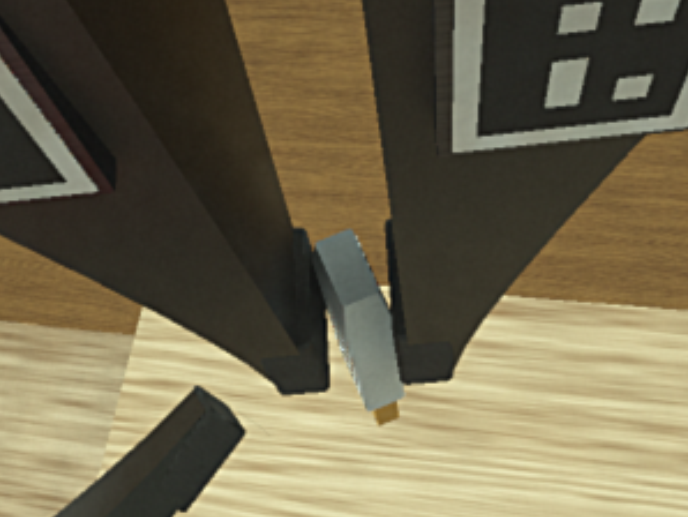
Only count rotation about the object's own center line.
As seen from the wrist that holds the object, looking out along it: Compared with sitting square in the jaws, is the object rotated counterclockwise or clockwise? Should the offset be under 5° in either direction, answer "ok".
counterclockwise
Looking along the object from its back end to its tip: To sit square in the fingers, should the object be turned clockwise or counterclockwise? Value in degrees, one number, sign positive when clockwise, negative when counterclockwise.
19
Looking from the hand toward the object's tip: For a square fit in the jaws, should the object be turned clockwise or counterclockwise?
clockwise
